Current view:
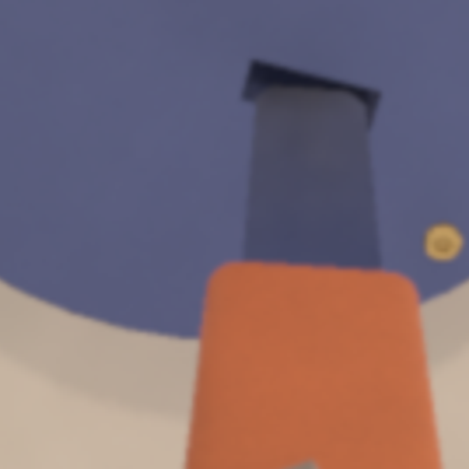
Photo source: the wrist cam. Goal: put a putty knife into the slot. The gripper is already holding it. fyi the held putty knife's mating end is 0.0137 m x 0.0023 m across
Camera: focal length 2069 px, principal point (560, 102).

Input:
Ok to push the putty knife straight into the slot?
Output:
No. Swing the putty knife's tail end 7° away from the viewer, pivoting on its tip. Roll it 10° clockwise, as seen from its tail end. Then push it straight in.
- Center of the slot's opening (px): (311, 95)
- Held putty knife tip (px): (310, 93)
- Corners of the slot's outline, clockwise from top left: (251, 58), (382, 91), (369, 132), (240, 99)
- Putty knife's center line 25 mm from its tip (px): (310, 149)
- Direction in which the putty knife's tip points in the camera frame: [-0.12, -0.27, 0.96]
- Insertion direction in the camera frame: [-0.09, -0.38, 0.92]
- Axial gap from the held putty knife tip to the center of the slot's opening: 0 mm
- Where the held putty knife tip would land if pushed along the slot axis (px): (310, 92)
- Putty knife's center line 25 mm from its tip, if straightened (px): (305, 173)
